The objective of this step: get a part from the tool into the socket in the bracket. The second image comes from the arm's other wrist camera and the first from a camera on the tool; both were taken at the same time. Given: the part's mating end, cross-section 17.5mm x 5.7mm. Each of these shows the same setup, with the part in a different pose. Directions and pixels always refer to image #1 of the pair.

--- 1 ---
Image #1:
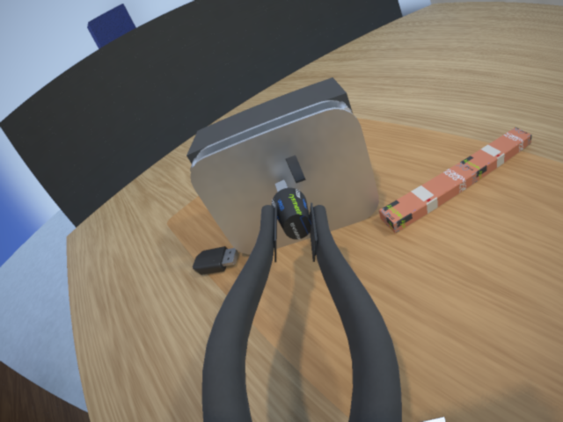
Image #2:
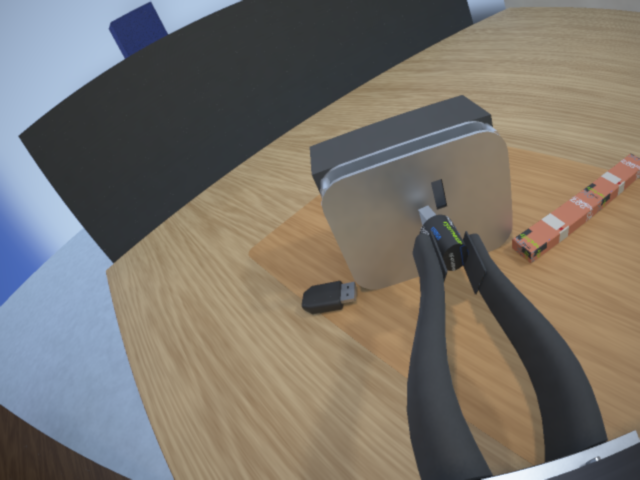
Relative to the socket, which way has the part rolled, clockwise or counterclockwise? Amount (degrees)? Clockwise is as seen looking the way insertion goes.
0°
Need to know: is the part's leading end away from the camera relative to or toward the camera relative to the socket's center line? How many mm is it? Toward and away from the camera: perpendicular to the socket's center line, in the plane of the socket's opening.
Away, 12 mm
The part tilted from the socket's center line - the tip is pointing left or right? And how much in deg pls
Left, 8°
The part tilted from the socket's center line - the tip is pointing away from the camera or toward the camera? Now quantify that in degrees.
Away, 2°

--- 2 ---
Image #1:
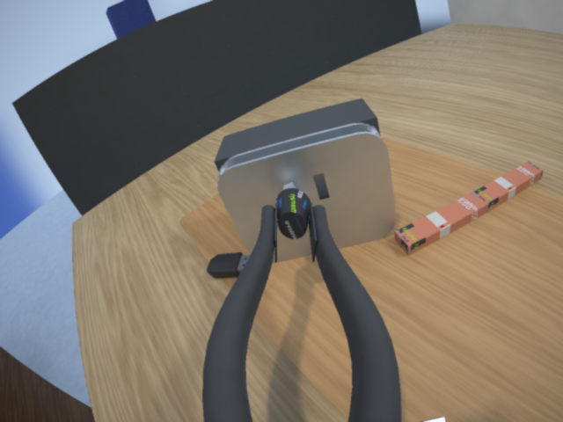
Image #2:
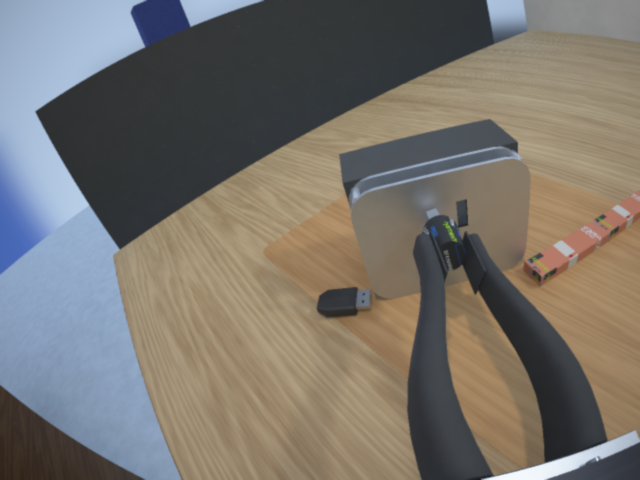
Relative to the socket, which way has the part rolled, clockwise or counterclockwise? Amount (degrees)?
Counterclockwise, 8°
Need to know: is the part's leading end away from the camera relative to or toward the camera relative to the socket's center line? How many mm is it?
Away, 2 mm
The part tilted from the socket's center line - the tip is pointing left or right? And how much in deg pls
Right, 2°
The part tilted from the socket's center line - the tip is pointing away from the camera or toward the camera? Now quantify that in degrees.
Away, 9°

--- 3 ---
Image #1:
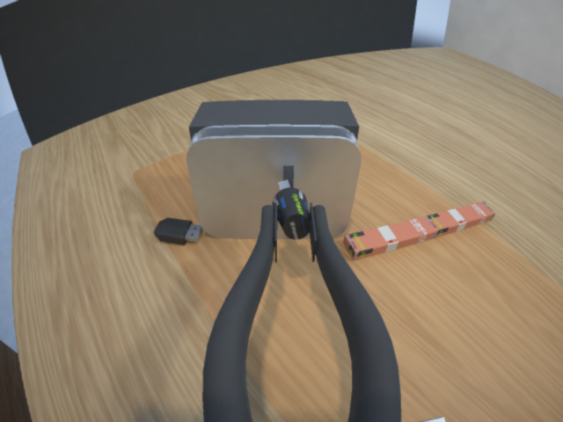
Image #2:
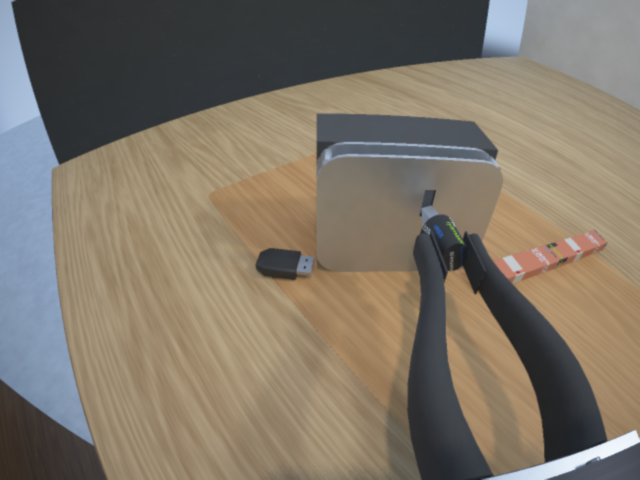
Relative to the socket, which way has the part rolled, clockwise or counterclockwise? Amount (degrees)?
Counterclockwise, 13°
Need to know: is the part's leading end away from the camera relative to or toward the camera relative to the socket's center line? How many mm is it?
Away, 4 mm
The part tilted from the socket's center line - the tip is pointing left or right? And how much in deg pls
Left, 9°
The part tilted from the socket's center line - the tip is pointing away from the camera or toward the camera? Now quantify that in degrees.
Away, 8°

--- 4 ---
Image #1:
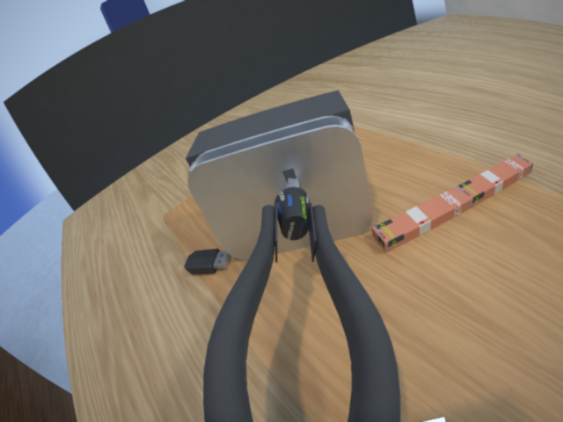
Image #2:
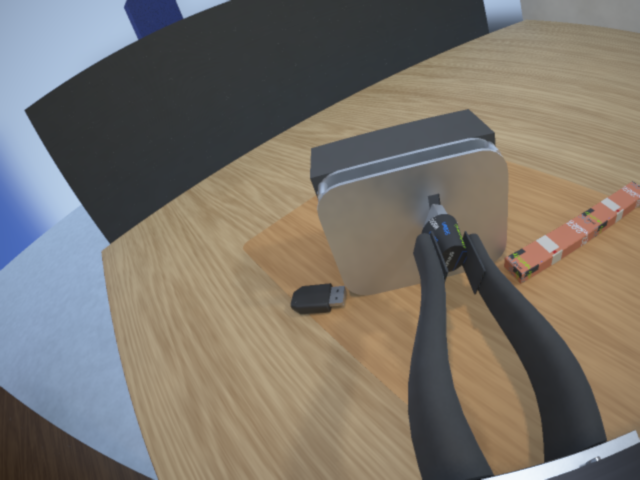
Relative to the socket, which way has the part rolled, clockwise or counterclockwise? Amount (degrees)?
Clockwise, 26°
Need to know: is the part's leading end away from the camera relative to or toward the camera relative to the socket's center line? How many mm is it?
Away, 5 mm
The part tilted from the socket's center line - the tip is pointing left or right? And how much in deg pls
Left, 2°
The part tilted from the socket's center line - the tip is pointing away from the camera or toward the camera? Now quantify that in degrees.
Away, 1°
